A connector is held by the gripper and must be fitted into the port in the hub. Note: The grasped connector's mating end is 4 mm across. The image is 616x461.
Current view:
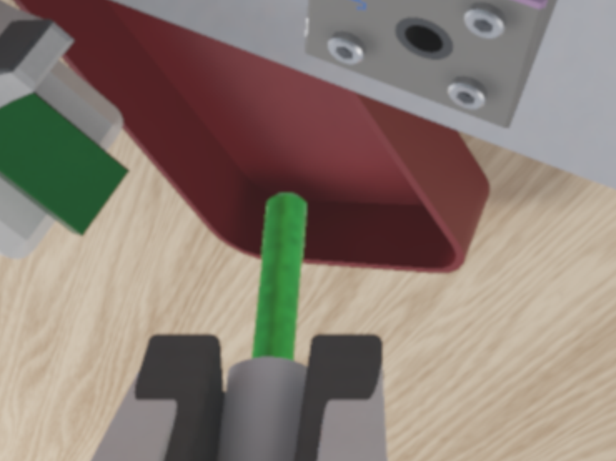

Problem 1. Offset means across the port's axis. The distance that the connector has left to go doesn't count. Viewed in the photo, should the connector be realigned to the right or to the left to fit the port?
Right
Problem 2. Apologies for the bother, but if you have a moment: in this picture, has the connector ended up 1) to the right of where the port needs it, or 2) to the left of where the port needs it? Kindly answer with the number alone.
2
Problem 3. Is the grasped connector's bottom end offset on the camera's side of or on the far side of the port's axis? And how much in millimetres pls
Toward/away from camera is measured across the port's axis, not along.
5.9 mm to the far side
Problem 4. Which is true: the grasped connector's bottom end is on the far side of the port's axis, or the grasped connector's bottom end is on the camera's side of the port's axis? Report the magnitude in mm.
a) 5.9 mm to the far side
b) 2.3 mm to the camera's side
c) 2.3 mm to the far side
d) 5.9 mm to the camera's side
a
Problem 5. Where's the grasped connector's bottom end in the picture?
(287, 199)
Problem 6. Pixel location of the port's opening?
(424, 38)
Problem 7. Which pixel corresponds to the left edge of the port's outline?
(405, 29)
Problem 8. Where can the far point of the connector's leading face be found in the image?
(284, 206)
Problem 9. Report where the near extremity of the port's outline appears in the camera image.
(429, 27)
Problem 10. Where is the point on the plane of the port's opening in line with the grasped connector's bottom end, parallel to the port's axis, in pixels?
(365, 44)
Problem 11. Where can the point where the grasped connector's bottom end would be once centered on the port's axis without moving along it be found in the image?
(349, 199)
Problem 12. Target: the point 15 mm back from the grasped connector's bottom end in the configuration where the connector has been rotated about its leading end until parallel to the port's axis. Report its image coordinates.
(220, 332)
